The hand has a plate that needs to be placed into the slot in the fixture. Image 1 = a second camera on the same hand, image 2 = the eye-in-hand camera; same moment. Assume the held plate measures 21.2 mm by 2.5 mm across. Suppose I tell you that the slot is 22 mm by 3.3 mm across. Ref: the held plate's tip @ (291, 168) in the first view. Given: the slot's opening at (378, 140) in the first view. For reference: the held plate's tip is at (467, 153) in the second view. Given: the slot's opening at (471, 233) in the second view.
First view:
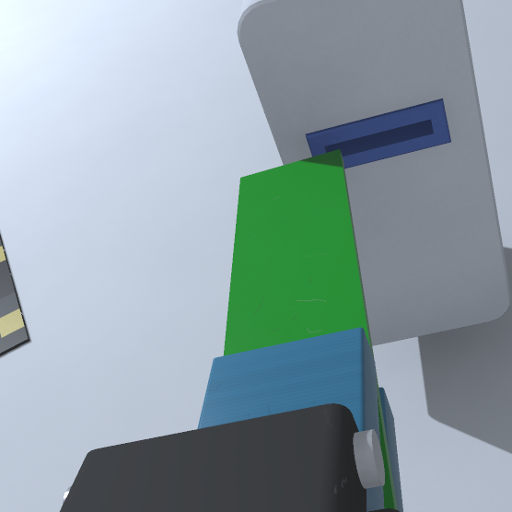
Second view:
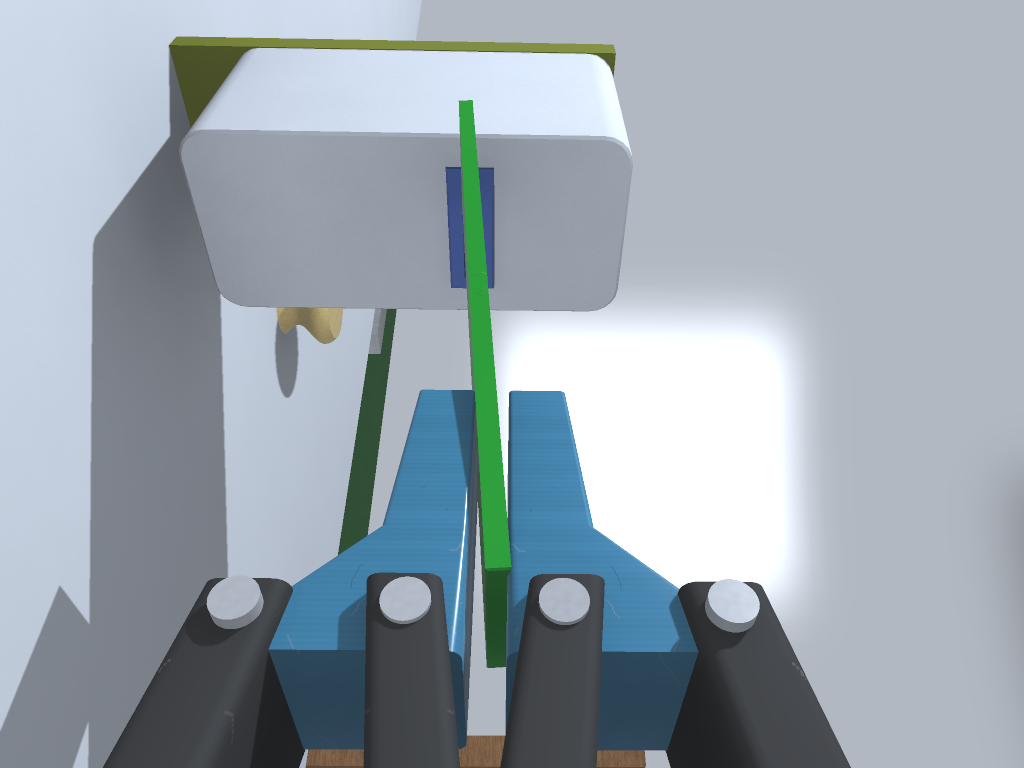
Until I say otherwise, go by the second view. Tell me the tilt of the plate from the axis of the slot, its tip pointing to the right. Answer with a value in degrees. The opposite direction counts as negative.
-5
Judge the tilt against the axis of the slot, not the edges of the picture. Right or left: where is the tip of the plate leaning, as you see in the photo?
left
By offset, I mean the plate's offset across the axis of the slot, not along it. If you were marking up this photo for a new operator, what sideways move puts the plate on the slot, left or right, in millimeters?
Right, 2.1 mm
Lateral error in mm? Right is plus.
-2.1 mm
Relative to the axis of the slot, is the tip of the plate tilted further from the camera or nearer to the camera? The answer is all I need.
nearer
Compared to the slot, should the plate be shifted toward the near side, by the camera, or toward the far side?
Toward the far side, 18.4 mm.
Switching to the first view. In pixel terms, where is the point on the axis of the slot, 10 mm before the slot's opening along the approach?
(381, 165)
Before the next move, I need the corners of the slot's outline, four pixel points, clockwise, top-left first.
(324, 146), (430, 119), (434, 133), (328, 160)
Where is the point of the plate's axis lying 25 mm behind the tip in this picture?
(293, 227)
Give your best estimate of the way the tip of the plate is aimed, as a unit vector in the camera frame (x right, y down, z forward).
[-0.05, -0.59, 0.81]
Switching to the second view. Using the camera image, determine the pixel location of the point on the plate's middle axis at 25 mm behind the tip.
(472, 230)
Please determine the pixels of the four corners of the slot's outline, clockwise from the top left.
(461, 184), (478, 184), (479, 277), (464, 277)
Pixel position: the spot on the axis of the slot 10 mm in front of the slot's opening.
(469, 259)
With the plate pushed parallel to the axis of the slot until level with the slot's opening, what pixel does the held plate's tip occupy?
(467, 148)
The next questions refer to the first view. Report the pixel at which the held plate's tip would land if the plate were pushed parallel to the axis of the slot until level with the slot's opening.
(291, 163)
